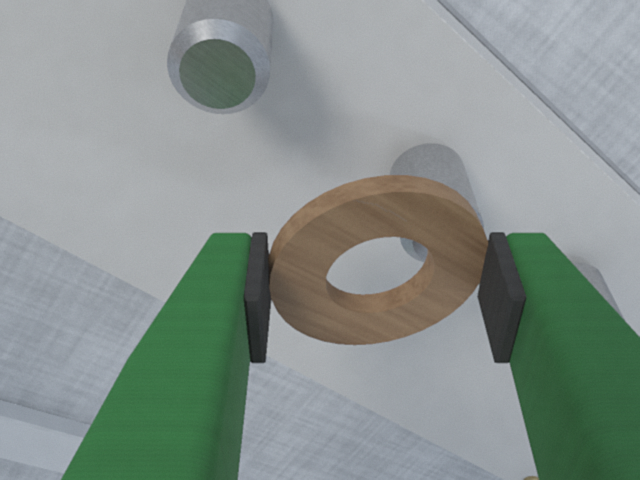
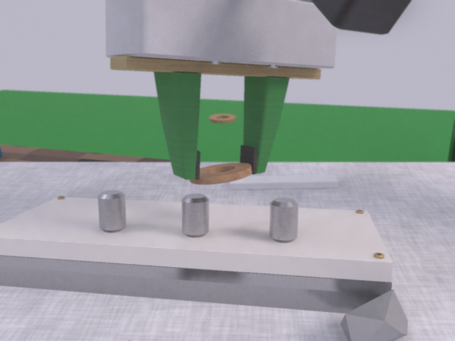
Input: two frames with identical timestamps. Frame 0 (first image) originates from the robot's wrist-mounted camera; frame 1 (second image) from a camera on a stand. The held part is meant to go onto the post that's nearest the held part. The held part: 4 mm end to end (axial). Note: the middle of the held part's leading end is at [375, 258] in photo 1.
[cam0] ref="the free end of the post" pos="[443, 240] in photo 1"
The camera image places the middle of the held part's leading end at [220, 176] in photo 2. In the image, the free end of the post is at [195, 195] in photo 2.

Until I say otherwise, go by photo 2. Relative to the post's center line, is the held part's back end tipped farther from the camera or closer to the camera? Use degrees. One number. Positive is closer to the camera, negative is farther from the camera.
0
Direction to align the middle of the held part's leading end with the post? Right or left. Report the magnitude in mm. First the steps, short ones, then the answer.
Leading end at [220, 176], post at [195, 195]
Gap along the axis ≈ 10.2 mm
Pushed straight on, it lands at [220, 194]
Its miss has a component of 25.6 px right
Scale that way ≈ 1.83 px/mm
Offset = 25.6 / 1.83 = 14.0 mm
Answer: 14.0 mm left
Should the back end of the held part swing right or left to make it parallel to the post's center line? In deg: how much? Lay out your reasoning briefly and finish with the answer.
Leading end at [220, 176]
10 mm back along its center line: [218, 158]
If it were straight, that would be at [220, 158]
The difference has a component of 2.7 px left
At about 1.84 px/mm, that's 2.7 / 1.84 = 1.5 mm
Its back end leans asin(1.5 / 10) = 9° that way, so its leading end points right
Answer: 9° right
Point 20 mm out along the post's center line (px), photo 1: [465, 324]
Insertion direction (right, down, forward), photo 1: [-0.03, -0.64, 0.77]
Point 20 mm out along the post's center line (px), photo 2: [194, 159]
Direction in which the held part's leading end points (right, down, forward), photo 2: [0.14, 0.97, 0.19]
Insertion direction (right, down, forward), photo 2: [0.00, 0.98, 0.19]
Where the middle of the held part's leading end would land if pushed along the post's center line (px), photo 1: [369, 218]
